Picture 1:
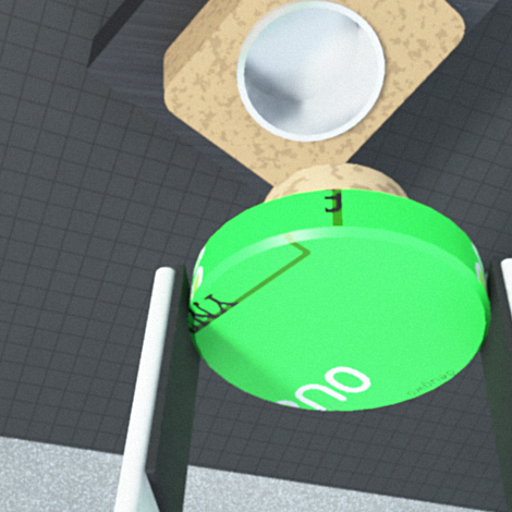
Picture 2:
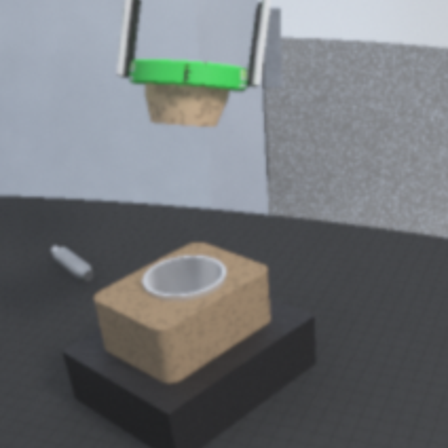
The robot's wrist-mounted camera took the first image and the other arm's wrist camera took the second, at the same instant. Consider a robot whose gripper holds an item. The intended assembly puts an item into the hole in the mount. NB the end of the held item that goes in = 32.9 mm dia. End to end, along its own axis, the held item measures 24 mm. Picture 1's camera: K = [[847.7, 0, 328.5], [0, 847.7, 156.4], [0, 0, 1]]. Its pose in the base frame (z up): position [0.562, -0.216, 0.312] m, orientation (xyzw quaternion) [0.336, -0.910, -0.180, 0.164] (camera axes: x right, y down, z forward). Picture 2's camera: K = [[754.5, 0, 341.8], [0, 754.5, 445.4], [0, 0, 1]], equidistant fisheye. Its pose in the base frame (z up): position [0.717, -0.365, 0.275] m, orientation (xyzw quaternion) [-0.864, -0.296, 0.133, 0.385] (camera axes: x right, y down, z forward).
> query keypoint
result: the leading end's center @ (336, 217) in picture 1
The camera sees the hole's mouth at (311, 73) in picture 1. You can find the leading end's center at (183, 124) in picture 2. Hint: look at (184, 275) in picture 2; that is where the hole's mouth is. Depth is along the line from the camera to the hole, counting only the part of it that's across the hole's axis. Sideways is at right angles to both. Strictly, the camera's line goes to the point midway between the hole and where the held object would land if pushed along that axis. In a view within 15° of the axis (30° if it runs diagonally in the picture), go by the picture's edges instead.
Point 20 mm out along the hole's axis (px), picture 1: (326, 105)
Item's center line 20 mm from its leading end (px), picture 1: (339, 311)
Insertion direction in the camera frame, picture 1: [-0.18, -0.44, 0.88]
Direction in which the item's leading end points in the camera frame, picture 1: [-0.01, -0.68, 0.73]
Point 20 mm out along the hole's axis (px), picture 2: (178, 233)
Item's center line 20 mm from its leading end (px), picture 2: (188, 74)
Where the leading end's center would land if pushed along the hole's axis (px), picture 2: (199, 273)
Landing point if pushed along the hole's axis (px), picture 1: (285, 78)
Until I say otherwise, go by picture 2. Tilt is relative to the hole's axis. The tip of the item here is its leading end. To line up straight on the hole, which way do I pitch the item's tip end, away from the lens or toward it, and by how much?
Away from the lens, 15°
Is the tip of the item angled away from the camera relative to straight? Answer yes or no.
no
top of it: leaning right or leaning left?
right
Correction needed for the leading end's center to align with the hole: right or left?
Left
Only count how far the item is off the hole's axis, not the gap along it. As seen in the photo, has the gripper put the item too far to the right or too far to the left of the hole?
It has put it too far to the right.
